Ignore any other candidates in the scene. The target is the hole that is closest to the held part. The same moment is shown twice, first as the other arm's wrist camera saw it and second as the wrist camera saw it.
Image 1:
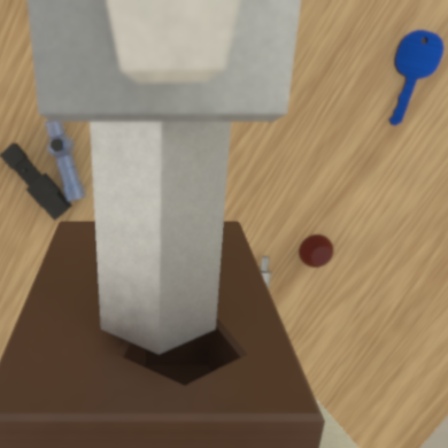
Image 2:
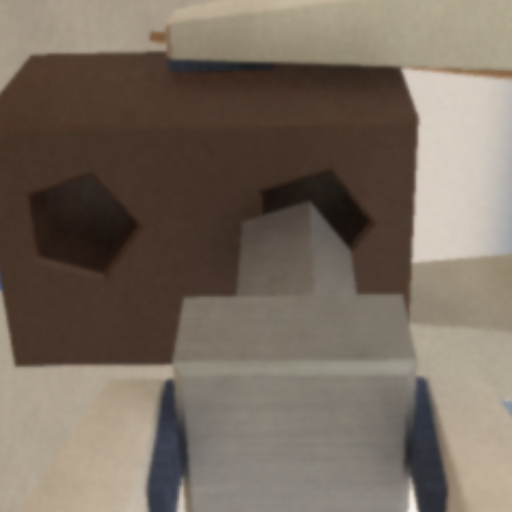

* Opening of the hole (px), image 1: (180, 342)
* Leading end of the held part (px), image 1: (157, 318)
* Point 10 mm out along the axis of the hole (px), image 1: (182, 282)
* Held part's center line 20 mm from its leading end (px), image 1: (159, 191)
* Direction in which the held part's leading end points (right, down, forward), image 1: [0.00, 0.88, 0.47]
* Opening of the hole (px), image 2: (310, 224)
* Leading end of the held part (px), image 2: (291, 251)
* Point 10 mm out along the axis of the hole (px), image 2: (312, 257)
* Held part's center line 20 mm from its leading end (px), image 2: (293, 326)
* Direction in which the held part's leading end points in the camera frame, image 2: [0.02, -0.43, 0.90]
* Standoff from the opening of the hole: 2.2 mm
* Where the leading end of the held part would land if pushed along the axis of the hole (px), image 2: (291, 244)
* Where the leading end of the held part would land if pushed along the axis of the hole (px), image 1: (157, 330)
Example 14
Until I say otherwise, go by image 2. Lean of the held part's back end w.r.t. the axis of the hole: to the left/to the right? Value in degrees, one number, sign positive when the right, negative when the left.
0
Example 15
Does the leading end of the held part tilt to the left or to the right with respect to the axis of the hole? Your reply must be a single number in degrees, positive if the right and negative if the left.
0
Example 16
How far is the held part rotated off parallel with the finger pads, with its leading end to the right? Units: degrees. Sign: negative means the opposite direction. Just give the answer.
0
